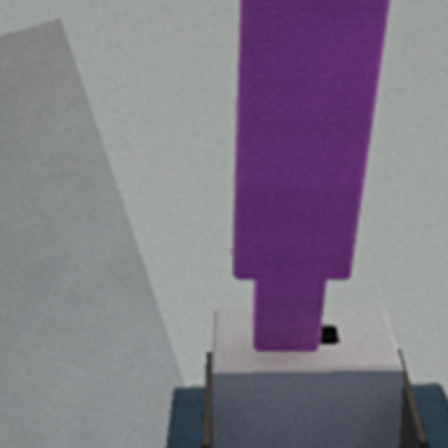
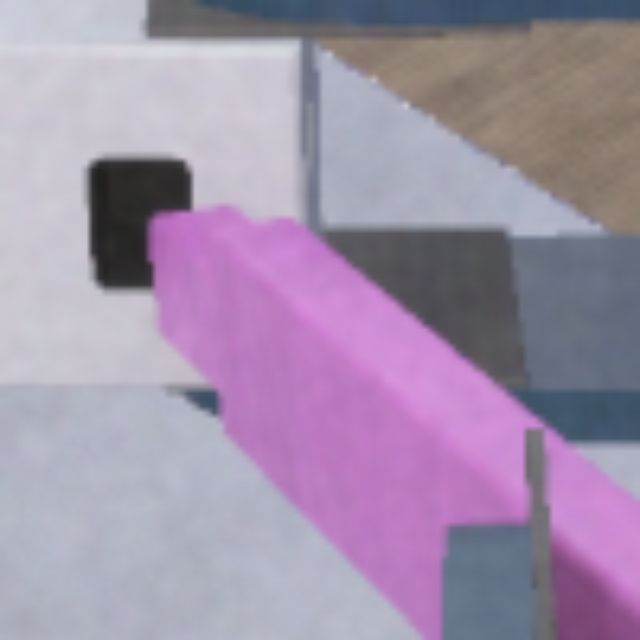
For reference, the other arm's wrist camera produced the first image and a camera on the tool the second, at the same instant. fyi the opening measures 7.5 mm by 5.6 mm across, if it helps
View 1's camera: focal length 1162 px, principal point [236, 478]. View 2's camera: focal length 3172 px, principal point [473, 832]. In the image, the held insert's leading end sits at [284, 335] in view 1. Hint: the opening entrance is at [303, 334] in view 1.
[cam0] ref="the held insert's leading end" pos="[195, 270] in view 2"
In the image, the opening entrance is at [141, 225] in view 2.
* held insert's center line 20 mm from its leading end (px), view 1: [298, 179]
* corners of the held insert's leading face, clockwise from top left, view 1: [250, 317], [316, 318], [319, 352], [252, 352]
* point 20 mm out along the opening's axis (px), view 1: [305, 145]
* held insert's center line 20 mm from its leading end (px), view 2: [333, 396]
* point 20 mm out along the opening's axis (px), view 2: [106, 376]
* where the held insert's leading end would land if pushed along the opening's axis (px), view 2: [197, 261]
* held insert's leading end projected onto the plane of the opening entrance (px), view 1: [284, 345]
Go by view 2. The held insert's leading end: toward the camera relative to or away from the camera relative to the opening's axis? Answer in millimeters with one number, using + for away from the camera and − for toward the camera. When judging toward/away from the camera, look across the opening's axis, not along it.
+1
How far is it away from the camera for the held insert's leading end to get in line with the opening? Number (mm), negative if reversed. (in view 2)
-1
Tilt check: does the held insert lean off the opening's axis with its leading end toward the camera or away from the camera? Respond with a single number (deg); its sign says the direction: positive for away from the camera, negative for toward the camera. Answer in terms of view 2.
+8
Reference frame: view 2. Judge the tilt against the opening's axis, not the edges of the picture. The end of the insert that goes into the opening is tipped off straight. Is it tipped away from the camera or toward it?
away
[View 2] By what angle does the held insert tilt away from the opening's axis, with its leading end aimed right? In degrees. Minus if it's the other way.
-22
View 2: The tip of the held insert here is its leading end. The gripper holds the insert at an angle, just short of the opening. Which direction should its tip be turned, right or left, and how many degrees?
Right, 22 degrees
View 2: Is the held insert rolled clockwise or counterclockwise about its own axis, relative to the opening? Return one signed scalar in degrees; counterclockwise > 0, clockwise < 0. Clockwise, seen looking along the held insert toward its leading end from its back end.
+1
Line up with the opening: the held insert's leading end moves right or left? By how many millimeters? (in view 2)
left, 3 mm
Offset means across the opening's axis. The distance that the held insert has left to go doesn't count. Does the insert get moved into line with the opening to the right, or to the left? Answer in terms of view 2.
left
